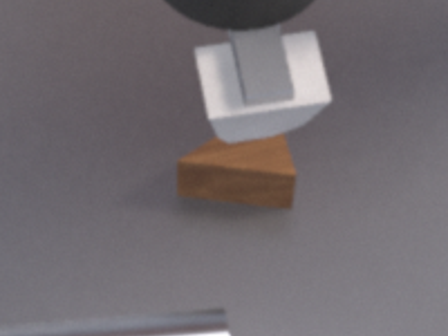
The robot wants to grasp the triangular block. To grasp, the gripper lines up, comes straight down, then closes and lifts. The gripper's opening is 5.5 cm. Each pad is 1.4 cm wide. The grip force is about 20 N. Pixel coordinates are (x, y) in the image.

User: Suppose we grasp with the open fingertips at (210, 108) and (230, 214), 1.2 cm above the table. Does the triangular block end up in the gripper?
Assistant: Yes.
